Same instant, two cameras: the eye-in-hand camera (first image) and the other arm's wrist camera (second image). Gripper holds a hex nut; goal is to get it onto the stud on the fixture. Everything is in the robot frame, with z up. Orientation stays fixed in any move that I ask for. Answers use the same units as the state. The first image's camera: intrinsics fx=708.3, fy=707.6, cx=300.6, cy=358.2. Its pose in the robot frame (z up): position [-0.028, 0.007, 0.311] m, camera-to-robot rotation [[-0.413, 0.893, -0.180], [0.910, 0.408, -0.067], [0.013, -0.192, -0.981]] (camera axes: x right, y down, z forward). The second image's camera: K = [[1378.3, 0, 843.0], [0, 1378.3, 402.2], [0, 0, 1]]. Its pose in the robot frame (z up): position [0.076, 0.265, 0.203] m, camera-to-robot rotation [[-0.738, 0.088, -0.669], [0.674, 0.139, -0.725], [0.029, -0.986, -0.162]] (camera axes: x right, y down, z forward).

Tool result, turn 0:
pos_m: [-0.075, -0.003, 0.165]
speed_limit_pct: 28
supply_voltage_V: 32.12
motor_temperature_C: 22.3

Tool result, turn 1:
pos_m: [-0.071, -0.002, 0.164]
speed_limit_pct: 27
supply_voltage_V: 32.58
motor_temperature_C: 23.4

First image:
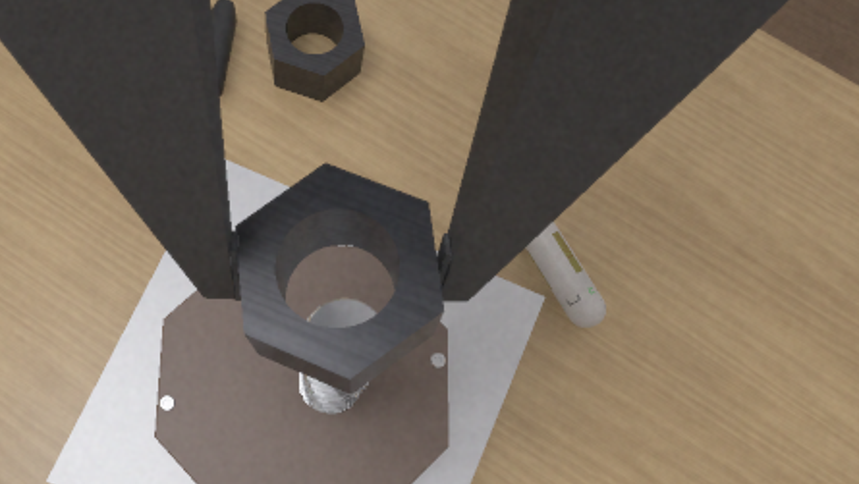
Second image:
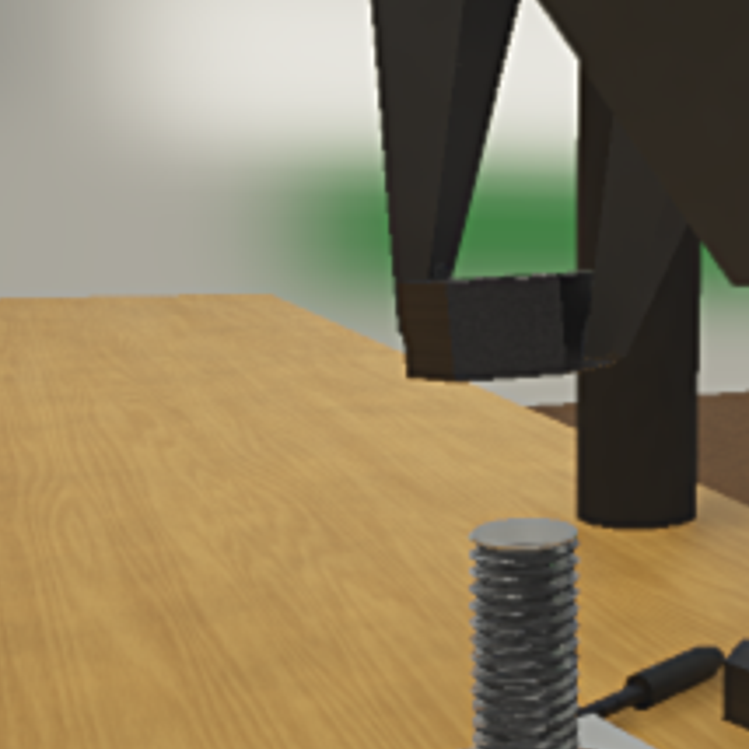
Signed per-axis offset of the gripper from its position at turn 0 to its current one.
[0.004, 0.001, -0.001]
